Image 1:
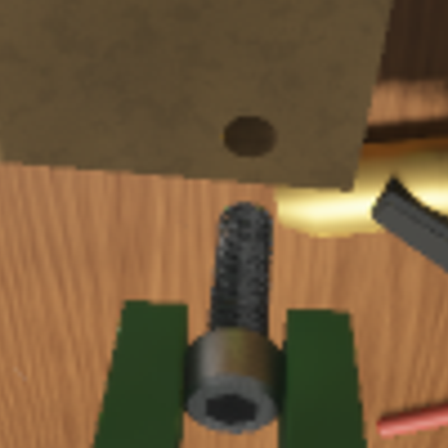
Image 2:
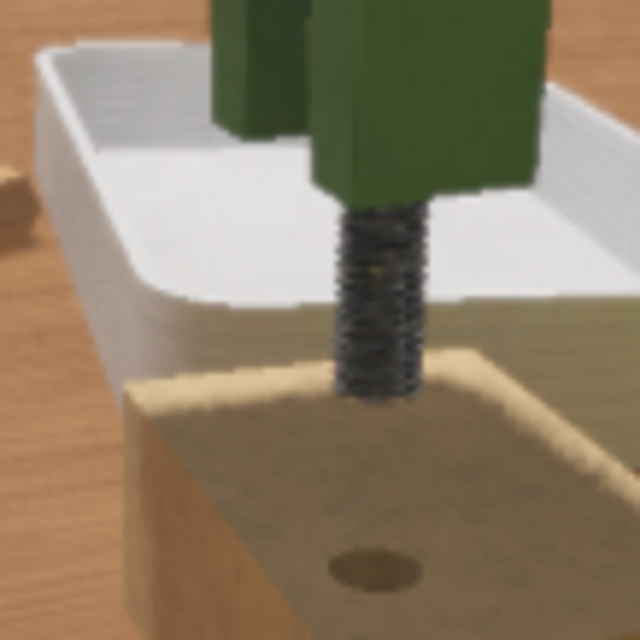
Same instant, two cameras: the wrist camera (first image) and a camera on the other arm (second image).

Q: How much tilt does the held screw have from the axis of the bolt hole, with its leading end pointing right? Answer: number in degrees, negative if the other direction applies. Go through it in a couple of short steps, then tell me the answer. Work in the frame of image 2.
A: Leading end at [376, 389]
10 mm back along its center line: [381, 275]
If it were straight, that would be at [384, 276]
The difference has a component of 2.9 px left
At about 12.09 px/mm, that's 2.9 / 12.09 = 0.2 mm
Its rear end leans asin(0.2 / 10) = 1° that way, so its leading end points right
Answer: 1

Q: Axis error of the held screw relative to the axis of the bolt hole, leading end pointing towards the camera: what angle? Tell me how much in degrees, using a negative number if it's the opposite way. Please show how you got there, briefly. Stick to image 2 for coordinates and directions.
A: Leading end at [376, 389]
10 mm back along its center line: [381, 275]
If it were straight, that would be at [384, 276]
The difference has a component of 0.5 px farther from the camera
At about 3.72 px/mm, that's 0.5 / 3.72 = 0.1 mm
Its rear end leans asin(0.1 / 10) = 1° that way, so its leading end points closer to the camera
Answer: 1

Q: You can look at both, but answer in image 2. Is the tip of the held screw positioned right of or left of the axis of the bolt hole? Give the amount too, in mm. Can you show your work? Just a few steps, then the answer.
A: Leading end at [376, 389], bolt hole at [375, 569]
Gap along the axis ≈ 17.2 mm
Pushed straight in, it lands at [365, 571]
Its miss has a component of 9.6 px left
Scale that way ≈ 11.24 px/mm
Offset = 9.6 / 11.24 = 0.9 mm
Answer: 0.9 mm left
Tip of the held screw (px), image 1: [246, 220]
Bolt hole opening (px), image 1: [250, 137]
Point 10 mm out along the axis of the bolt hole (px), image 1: [248, 181]
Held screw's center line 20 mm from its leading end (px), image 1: [237, 331]
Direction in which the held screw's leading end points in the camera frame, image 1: [0.08, -0.71, 0.70]
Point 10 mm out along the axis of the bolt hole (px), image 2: [382, 466]
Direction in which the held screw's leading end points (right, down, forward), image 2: [-0.05, 0.92, 0.39]
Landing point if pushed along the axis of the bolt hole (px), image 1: [249, 141]

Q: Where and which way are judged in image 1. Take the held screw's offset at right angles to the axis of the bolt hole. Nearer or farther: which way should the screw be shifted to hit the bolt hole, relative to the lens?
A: Nearer

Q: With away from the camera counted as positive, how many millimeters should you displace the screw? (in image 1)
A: -0.9 mm

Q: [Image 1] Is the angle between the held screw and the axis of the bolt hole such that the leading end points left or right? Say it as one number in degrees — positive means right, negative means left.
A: 1

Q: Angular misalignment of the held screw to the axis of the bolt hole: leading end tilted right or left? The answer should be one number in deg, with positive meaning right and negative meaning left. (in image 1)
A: 1
